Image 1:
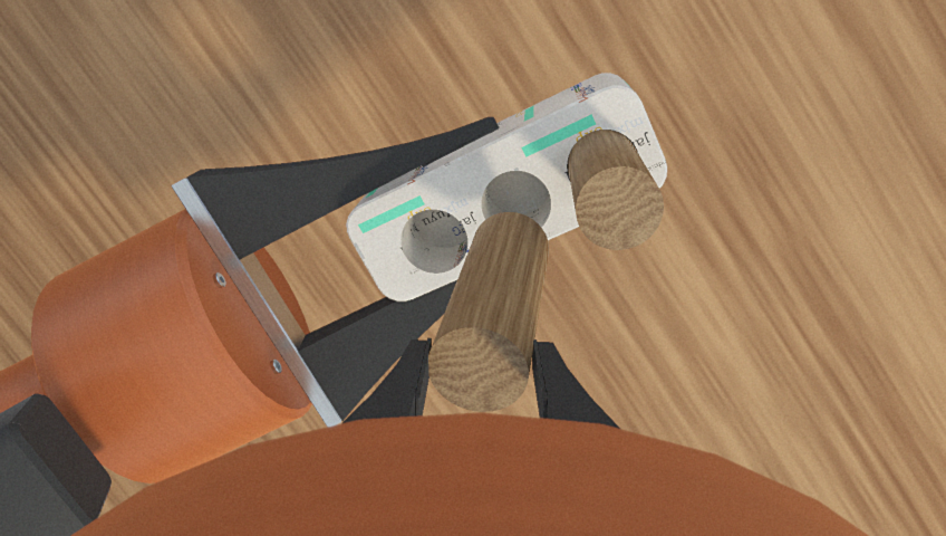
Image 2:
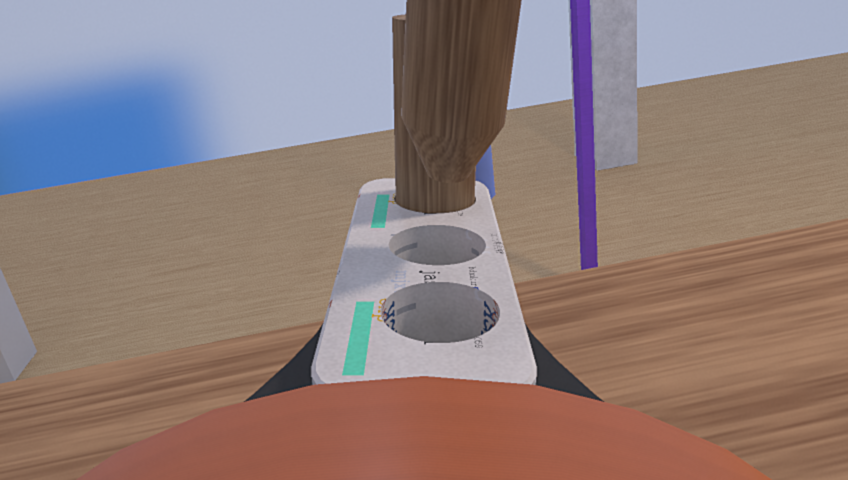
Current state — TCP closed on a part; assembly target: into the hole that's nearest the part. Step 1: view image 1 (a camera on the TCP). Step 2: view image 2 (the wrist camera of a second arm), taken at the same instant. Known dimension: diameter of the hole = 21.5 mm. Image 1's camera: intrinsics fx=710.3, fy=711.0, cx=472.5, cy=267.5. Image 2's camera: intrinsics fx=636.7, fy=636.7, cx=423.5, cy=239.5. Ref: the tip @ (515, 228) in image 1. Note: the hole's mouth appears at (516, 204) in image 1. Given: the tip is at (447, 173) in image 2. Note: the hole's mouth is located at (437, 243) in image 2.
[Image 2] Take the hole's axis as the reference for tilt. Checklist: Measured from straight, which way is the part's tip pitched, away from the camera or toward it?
The tip is pitched 7° away from the camera.
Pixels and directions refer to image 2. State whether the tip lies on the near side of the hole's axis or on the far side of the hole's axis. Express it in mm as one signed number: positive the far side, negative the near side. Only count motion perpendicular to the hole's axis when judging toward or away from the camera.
-0.5
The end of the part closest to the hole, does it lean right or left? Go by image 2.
It leans left.
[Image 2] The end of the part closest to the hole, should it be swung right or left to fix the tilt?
It should be swung right.
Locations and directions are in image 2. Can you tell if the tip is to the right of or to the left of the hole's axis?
right
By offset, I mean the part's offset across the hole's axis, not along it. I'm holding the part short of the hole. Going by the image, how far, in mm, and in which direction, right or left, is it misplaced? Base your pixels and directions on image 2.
2.1 mm, right
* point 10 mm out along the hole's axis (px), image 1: (515, 214)
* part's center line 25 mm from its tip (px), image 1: (504, 268)
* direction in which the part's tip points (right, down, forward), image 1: [0.16, -0.46, 0.87]
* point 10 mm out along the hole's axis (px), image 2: (437, 201)
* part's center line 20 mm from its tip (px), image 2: (456, 80)
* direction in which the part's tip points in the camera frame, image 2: [-0.06, 0.85, 0.52]
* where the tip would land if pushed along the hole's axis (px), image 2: (446, 244)
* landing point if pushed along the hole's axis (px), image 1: (517, 211)
